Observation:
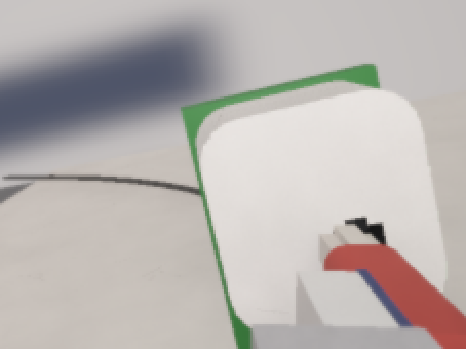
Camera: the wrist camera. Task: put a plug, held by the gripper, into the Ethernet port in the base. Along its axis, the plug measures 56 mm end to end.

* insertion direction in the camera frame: [0.14, -0.16, 0.98]
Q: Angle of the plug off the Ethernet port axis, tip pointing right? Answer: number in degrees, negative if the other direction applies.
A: 0
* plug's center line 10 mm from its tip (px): [355, 261]
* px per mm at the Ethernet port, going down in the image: 3.9
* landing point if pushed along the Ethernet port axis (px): [342, 244]
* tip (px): [343, 246]
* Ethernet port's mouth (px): [359, 240]
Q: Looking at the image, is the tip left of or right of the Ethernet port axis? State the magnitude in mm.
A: left, 4.0 mm
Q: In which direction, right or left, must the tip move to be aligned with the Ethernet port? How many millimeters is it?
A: right, 4.0 mm
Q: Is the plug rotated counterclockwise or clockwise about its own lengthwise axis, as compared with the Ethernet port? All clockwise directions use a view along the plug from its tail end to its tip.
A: clockwise
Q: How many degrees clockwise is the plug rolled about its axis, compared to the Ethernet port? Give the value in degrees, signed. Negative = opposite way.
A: 12
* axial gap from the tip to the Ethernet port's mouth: 1.3 mm
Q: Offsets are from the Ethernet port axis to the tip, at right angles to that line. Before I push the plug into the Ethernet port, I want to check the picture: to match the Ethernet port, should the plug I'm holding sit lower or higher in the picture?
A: higher
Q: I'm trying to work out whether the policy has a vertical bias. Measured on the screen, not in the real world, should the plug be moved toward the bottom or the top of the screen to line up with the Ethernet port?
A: Top
